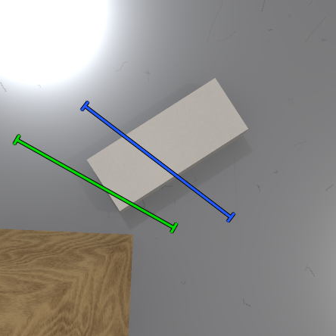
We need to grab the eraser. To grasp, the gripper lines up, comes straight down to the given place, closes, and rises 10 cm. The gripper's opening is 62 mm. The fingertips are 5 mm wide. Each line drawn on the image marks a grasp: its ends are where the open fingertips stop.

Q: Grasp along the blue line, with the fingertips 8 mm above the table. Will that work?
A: Yes
